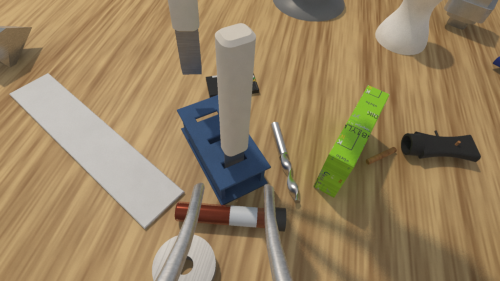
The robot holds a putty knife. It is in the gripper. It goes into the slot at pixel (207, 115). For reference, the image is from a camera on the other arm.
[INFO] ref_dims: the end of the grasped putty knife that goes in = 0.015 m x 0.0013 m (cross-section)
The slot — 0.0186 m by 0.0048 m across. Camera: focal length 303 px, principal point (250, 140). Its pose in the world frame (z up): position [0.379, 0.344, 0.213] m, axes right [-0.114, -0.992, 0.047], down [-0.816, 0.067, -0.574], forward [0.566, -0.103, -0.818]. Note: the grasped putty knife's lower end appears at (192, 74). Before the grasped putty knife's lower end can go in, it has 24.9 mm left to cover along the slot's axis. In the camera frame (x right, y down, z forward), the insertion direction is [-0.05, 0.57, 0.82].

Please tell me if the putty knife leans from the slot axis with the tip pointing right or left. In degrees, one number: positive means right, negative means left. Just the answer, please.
-1

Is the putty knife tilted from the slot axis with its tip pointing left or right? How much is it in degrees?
1 degree left

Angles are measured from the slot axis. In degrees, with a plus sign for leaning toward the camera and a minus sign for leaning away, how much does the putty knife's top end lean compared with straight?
+2°

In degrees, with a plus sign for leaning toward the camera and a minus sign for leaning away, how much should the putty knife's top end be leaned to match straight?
-2°

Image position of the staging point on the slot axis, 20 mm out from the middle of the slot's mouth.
(205, 98)

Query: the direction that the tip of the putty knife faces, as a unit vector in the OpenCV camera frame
[-0.07, 0.55, 0.83]

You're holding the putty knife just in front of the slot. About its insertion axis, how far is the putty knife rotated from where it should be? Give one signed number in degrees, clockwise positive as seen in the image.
+24°

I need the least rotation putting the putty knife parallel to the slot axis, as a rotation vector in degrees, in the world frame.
[-1, 2, 0]

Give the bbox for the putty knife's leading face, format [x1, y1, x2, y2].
[182, 73, 201, 74]

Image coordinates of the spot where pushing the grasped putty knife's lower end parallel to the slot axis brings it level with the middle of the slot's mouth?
(195, 96)

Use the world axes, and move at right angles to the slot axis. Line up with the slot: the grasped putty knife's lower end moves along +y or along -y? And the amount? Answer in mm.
8.9 mm -y

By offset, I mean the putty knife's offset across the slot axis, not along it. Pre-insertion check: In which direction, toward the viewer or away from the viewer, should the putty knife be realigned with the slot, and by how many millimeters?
Toward the viewer, 21.5 mm

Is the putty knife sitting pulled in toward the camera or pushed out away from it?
Pushed out away from the camera, 21.5 mm.

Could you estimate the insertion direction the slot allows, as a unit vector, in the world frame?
[0.00, 0.00, -1.00]

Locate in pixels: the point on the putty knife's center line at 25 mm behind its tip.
(188, 47)

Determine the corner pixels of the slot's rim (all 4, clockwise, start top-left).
(195, 117), (216, 109), (219, 113), (197, 122)

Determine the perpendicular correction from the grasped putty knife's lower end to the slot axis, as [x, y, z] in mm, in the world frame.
[-20.9, -8.9, 0.0]
